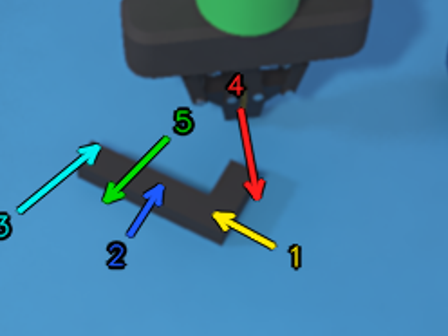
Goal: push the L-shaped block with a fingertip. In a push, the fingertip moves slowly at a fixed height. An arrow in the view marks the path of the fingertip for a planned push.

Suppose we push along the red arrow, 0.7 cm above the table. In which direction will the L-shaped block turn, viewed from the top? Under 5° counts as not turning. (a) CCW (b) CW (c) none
b
